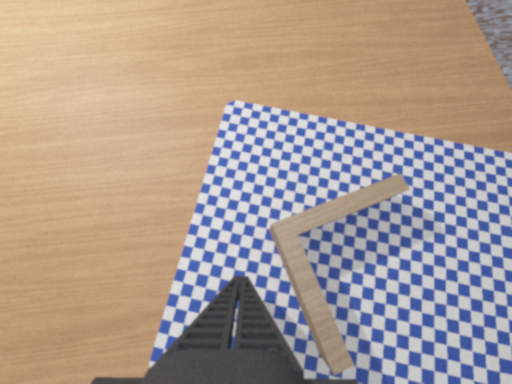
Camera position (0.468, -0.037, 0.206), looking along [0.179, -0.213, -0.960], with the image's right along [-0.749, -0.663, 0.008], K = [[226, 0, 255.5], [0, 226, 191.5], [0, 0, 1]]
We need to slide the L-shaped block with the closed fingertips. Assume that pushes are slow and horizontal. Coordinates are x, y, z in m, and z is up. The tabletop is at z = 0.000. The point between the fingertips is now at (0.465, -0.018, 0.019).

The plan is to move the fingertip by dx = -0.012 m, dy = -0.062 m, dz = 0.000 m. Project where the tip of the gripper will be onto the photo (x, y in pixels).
(302, 230)

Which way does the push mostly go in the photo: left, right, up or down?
right

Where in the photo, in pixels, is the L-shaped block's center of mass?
(323, 245)

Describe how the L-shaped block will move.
It slides, and turns clockwise by about 10° (seen from above).

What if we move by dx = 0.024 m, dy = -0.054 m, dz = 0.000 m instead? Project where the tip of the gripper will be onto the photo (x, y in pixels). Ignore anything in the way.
(263, 209)

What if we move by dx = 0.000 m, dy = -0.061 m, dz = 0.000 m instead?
(290, 222)

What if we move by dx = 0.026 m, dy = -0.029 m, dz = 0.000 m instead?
(241, 229)

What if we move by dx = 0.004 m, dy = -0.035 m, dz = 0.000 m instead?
(266, 242)
